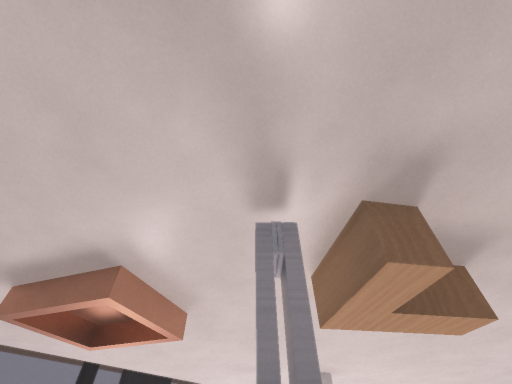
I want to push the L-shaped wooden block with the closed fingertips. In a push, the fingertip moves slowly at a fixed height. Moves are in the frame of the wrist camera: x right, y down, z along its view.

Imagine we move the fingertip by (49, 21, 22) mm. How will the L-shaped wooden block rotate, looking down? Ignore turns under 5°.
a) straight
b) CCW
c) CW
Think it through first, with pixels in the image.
The push goes from (274, 234) to (360, 266).
In the image, it goes mostly right.
The center of mass is at (390, 285). Projected to the push's height, it's at (387, 277).
The push's line passes through the center of mass.
Pushing right, through the center of mass, slides it with almost no turn.
Answer: a

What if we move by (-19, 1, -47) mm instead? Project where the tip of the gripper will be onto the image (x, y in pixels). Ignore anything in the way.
(217, 266)
